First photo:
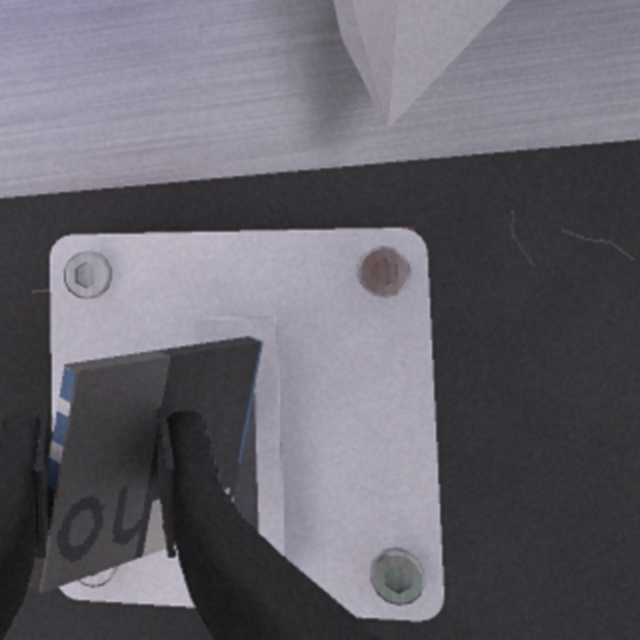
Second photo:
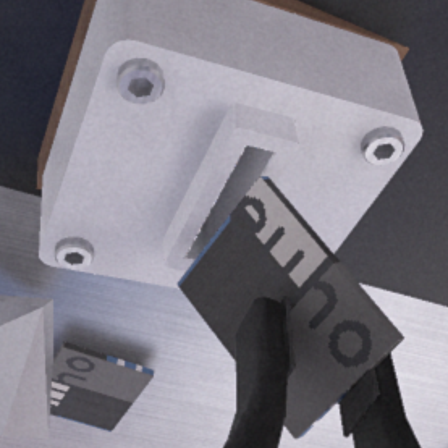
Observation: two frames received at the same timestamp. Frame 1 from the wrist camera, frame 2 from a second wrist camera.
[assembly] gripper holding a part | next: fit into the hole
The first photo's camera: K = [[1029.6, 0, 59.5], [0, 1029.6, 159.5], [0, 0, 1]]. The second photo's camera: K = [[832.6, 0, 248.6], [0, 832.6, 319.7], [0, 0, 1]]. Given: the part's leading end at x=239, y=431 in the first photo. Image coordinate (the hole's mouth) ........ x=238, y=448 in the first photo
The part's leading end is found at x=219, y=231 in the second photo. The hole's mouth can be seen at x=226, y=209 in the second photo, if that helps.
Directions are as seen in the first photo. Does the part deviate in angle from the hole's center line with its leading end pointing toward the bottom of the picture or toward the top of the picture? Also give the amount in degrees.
Up, 2 degrees
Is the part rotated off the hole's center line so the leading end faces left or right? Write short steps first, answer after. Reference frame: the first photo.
Leading end at x=239, y=431
30 mm back along its center line: x=65, y=476
If it were straight, that would be at x=220, y=486
The difference has a component of 162.3 px left
At about 9.97 px/mm, that's 162.3 / 9.97 = 16.3 mm
Its tail end leans asin(16.3 / 30) = 33° that way, so its leading end points right
So: Right
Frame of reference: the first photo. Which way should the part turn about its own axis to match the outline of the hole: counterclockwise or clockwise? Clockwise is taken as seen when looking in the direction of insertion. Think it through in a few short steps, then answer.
Across its leading end, its midline runs from x=222, y=522 to x=257, y=338
Matched to the hole, that would run from x=243, y=530 to x=236, y=333
So it's rolled about 15° clockwise
So: Counterclockwise
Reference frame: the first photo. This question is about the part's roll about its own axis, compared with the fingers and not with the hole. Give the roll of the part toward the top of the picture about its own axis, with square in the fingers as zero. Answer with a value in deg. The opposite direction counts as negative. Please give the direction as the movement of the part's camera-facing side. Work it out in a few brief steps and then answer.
Across its leading end, its midline runs from x=222, y=522 to x=257, y=338
Square in the fingers, that would run from x=242, y=530 to x=237, y=333
So it's rolled about 15° toward the bottom of the picture
So: -15
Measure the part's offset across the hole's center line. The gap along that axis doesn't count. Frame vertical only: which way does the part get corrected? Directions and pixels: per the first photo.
Toward the bottom
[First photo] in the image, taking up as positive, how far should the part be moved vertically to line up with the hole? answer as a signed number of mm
-2.5 mm
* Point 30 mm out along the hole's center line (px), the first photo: x=219, y=506
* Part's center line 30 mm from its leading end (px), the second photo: x=339, y=381
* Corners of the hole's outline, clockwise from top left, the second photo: x=246, y=146, x=274, y=153, x=209, y=263, x=185, y=259
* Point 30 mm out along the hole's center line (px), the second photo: x=245, y=374
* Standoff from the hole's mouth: 2.5 mm
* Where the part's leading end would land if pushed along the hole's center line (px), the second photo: x=218, y=219
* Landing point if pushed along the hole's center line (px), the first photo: x=241, y=428
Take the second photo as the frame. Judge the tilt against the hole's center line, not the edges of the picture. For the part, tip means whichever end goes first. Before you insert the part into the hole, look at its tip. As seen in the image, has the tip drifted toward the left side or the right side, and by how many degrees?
The left side, 30 degrees
